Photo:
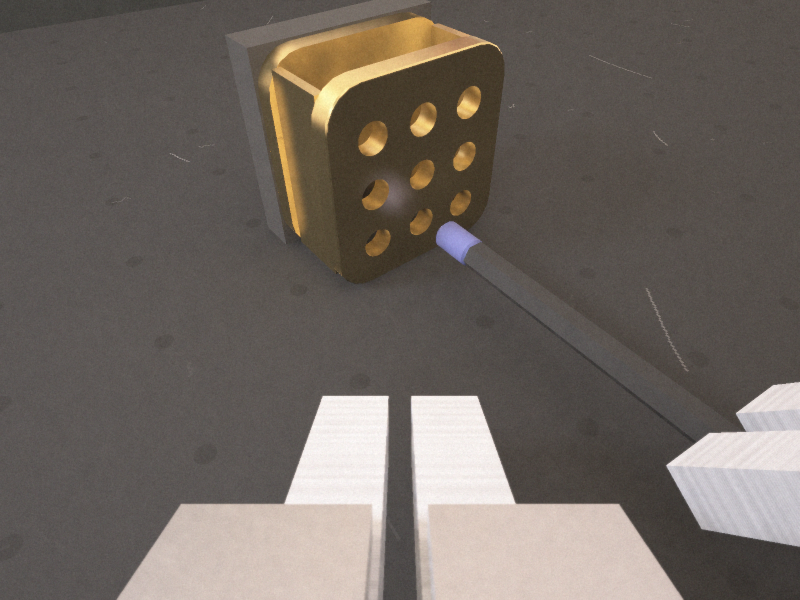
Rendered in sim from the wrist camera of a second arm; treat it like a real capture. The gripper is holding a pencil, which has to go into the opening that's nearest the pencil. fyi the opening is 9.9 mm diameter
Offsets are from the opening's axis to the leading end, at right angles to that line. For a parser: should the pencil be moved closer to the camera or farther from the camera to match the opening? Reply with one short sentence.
It should be moved closer to the camera.
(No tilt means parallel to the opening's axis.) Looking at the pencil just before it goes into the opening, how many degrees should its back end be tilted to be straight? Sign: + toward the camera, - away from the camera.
-2°
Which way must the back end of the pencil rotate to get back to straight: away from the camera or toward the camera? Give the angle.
Away from the camera, 2°
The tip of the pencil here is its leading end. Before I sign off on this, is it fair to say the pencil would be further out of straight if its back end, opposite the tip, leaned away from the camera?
No
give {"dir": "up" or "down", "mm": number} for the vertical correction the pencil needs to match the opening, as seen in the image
{"dir": "down", "mm": 1.7}
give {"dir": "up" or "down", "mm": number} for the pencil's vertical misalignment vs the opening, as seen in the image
{"dir": "up", "mm": 1.7}
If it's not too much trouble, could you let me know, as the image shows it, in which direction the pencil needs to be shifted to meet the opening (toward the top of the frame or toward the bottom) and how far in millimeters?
Toward the bottom of the frame, 1.7 mm
